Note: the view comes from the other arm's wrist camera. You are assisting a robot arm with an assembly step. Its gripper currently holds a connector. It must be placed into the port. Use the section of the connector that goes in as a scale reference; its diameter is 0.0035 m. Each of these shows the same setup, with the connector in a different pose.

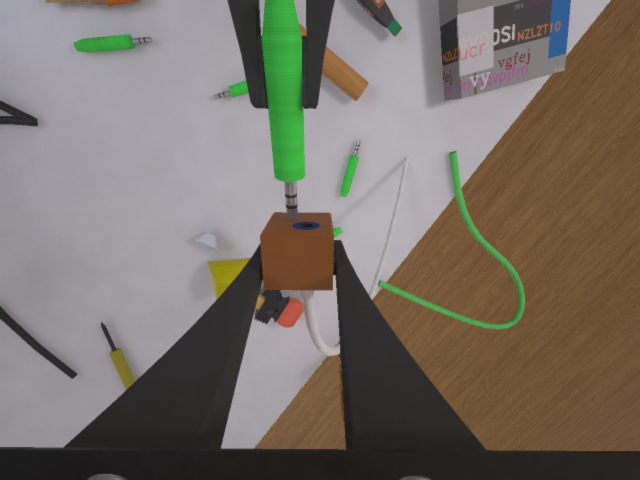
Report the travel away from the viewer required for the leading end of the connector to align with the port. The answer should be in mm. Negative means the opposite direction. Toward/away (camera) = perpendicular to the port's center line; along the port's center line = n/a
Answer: -4.9
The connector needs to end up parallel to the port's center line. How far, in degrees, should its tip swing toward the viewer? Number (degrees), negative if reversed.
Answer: 15.8
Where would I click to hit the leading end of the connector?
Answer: (292, 218)
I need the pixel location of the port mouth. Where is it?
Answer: (306, 225)
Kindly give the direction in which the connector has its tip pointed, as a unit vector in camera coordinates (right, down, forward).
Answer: [-0.01, 0.81, 0.59]
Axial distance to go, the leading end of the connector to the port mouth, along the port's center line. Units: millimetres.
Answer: 0.9 mm

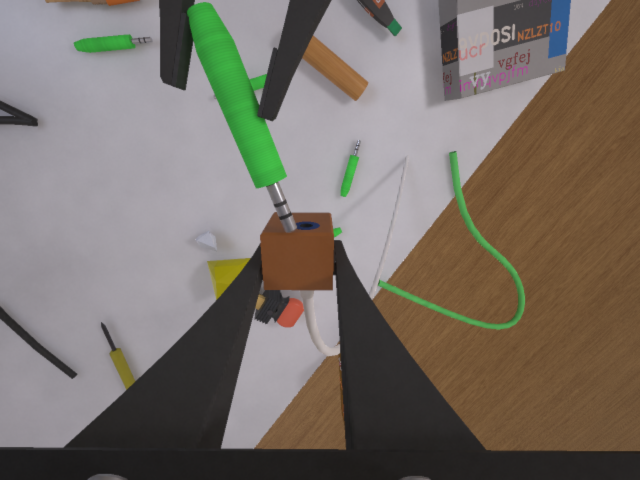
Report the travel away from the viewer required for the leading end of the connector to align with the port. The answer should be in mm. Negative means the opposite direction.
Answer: 6.3
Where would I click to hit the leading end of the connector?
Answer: (291, 231)
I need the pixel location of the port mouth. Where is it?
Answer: (306, 225)
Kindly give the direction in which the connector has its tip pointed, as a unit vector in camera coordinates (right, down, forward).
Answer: [0.33, 0.88, 0.34]
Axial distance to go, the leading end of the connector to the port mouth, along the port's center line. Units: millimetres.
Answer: 0.6 mm

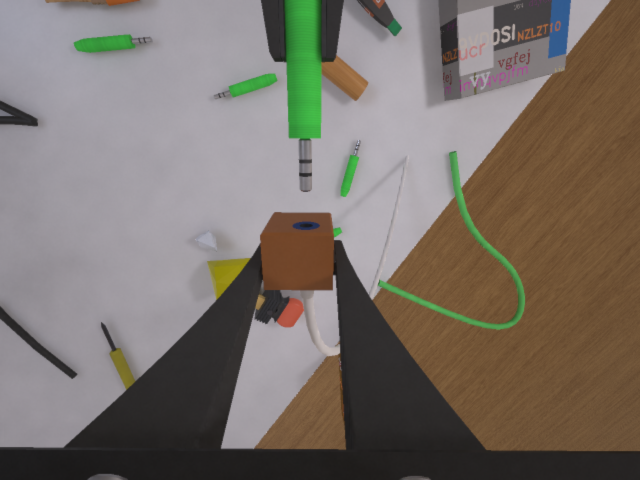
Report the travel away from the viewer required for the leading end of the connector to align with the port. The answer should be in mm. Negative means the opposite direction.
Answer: 0.0
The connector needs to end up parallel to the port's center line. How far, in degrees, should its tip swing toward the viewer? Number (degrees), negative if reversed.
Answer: 0.0
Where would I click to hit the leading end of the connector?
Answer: (305, 191)
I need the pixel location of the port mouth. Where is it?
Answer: (306, 225)
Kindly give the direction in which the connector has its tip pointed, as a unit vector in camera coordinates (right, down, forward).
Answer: [0.00, 0.94, 0.35]
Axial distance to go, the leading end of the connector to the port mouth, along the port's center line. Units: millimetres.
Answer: 10.2 mm

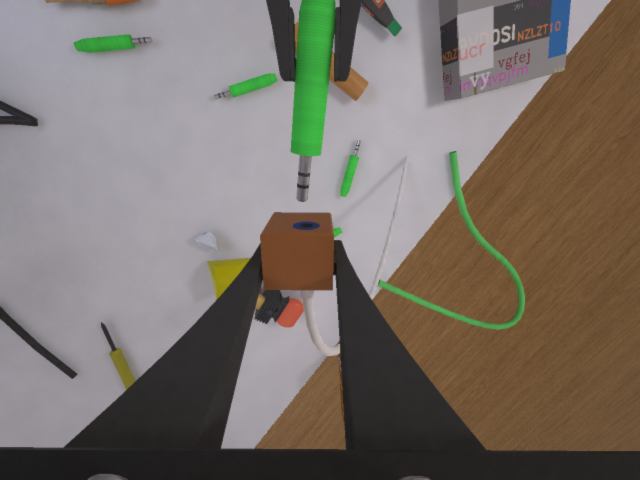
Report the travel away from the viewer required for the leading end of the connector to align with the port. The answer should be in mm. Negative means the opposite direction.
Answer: -4.6
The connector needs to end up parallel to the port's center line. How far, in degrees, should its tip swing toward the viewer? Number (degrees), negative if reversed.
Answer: 6.8
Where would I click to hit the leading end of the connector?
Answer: (301, 200)
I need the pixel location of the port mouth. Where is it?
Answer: (306, 225)
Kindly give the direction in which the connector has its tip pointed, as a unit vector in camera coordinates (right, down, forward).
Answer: [-0.11, 0.89, 0.45]
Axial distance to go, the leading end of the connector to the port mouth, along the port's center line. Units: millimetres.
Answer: 6.5 mm

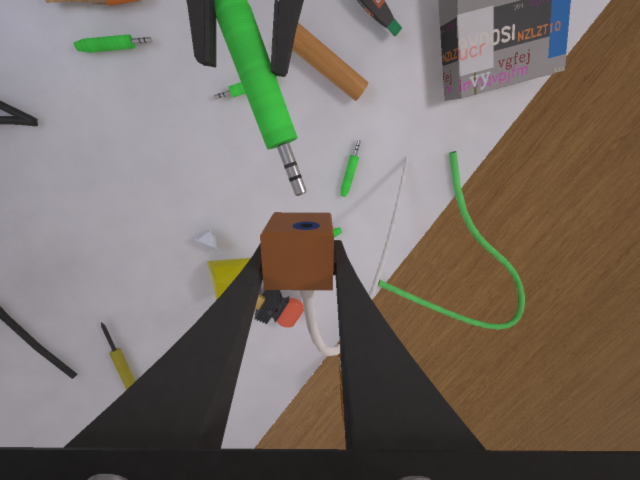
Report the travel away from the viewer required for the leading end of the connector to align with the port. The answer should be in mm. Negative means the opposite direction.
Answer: 3.1
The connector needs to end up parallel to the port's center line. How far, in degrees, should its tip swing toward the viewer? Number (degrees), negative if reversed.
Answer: -8.1
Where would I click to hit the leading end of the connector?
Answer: (301, 194)
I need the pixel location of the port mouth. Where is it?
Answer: (306, 225)
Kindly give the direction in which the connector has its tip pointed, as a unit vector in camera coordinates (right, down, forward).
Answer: [0.34, 0.91, 0.22]
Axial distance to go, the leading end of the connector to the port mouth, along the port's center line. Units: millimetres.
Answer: 9.8 mm

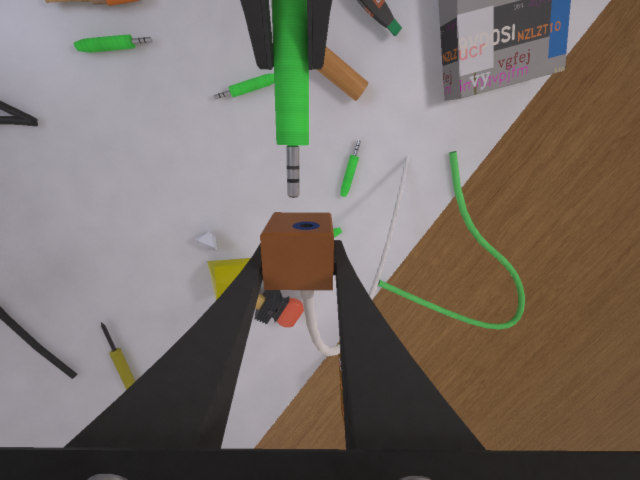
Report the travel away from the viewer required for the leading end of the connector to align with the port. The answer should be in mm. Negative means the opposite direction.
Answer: 0.0
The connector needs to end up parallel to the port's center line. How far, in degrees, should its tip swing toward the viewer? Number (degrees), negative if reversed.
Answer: 0.0
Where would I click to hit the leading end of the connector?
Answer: (293, 196)
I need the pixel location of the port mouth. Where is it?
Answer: (306, 225)
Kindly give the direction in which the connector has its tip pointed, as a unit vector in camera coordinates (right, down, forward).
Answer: [-0.02, 0.94, 0.35]
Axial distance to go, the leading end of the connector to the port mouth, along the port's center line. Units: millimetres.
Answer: 8.6 mm

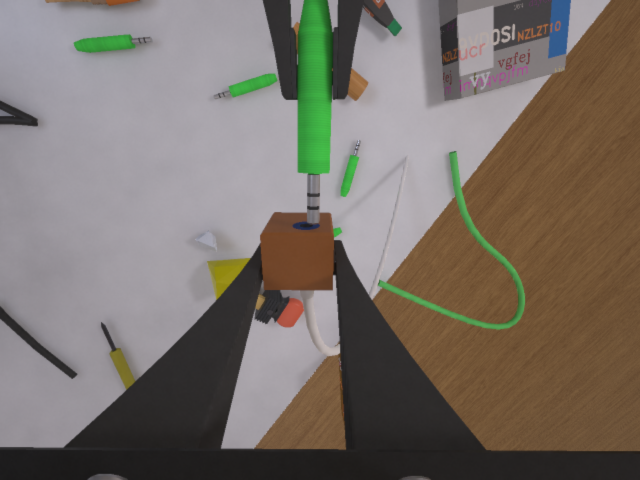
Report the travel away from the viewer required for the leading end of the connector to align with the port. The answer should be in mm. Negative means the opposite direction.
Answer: 3.3
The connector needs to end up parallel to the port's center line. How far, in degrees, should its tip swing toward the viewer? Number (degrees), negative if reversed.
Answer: -3.6
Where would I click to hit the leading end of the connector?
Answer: (312, 223)
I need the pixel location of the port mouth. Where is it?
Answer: (306, 225)
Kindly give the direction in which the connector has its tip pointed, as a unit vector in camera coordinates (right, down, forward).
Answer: [-0.02, 0.96, 0.29]
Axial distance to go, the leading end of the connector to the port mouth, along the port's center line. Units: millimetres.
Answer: 1.6 mm

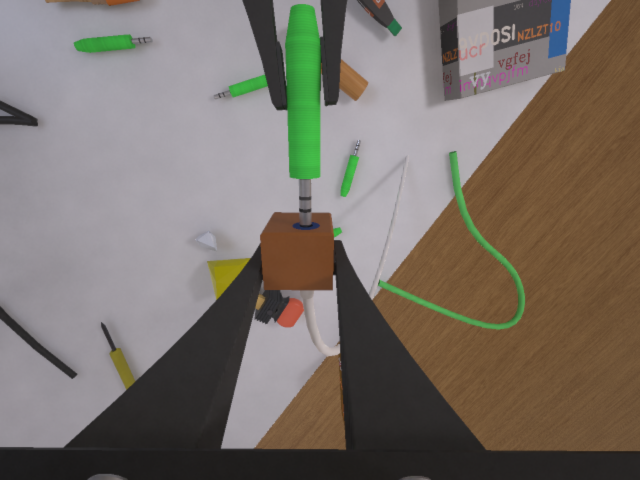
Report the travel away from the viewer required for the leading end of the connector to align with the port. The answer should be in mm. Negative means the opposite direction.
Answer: 0.0
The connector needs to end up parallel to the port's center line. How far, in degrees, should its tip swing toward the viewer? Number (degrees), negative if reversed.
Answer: -0.1
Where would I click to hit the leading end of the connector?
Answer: (305, 225)
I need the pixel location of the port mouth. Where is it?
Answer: (306, 225)
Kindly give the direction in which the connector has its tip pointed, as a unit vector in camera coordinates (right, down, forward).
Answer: [0.00, 0.94, 0.35]
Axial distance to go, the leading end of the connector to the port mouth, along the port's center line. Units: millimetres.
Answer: 0.2 mm
